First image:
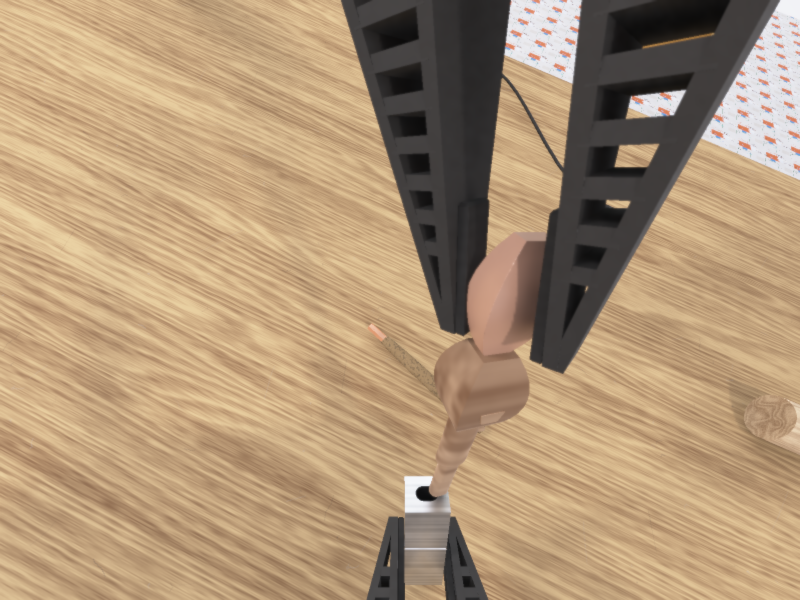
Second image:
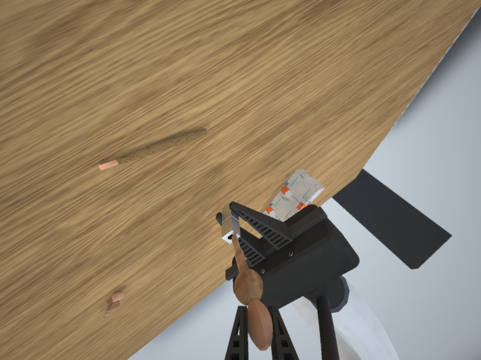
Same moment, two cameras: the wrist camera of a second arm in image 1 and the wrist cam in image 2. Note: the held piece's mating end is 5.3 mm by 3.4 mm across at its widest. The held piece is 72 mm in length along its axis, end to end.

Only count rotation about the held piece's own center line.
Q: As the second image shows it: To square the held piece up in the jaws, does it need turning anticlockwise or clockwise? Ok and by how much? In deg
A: Anticlockwise, 30.9°

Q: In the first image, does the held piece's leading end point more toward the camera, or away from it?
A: Away
